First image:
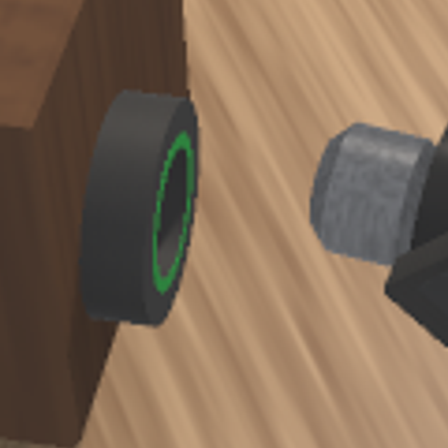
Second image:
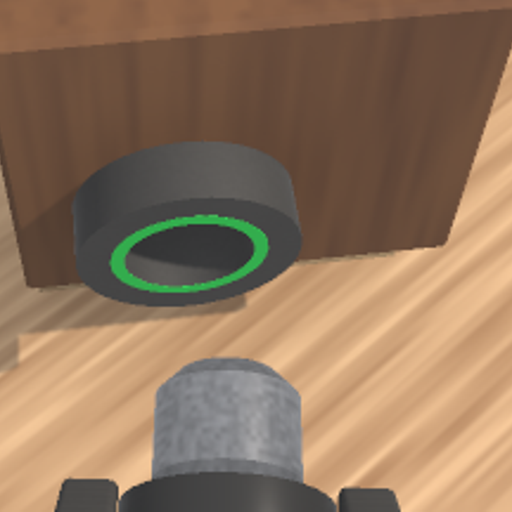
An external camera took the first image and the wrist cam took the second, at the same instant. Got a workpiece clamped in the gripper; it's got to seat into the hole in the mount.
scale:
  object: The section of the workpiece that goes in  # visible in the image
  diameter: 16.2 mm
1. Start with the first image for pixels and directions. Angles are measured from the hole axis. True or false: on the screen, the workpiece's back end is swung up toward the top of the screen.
False
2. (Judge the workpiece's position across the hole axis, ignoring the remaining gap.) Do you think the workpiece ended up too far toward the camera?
Yes
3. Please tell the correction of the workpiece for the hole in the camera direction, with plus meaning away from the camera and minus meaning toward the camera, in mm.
+3.9 mm
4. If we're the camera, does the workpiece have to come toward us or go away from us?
away from us
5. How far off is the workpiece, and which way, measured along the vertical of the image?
6.2 mm toward the top
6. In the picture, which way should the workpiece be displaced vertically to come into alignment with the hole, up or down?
Down
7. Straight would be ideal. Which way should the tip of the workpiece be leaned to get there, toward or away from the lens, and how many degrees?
Toward the lens, 5°
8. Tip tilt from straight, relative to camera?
5° away from the camera.
